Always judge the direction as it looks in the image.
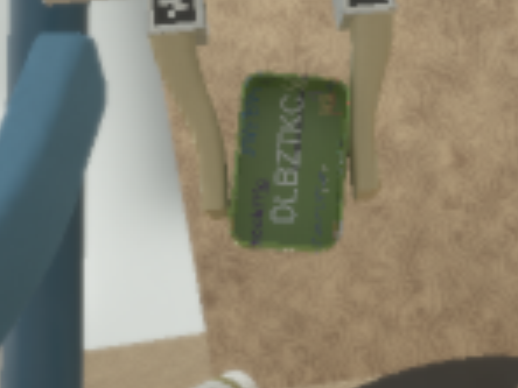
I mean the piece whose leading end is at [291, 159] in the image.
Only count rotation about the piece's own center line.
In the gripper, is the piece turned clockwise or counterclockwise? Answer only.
clockwise

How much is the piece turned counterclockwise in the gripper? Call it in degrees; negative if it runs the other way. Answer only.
-11
